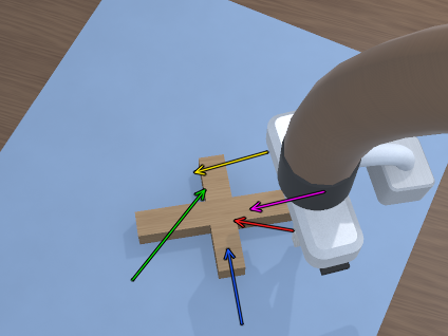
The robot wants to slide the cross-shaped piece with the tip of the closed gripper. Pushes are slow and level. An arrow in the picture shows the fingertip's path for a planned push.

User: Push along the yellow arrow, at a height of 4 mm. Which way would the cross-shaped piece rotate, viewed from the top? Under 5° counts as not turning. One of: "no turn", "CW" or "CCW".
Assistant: CCW
